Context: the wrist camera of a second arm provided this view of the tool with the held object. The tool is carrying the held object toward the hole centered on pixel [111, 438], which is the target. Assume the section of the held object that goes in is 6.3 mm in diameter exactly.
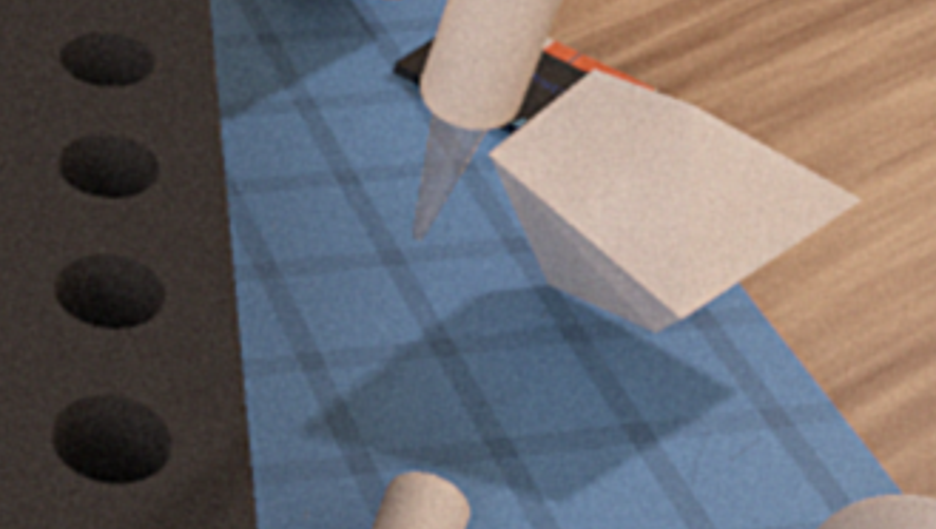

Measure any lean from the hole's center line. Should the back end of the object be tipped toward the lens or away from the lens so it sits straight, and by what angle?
Away from the lens, 12.2°
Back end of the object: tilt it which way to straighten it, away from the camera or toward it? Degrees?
Away from the camera, 12.2°
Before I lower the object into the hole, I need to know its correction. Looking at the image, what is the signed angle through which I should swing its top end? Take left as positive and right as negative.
2.9°
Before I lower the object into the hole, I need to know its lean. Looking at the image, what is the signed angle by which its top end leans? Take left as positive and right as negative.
-2.9°
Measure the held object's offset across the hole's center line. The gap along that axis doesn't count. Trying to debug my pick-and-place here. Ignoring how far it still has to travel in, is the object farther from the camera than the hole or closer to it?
Farther
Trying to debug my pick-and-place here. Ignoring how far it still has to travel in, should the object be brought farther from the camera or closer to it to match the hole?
Closer
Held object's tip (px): (417, 236)
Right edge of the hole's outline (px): (171, 451)
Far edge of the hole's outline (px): (122, 396)
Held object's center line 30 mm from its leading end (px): (483, 55)
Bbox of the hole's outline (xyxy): [51, 395, 172, 484]
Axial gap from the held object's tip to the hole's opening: 12 mm
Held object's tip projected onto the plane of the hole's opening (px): (399, 313)
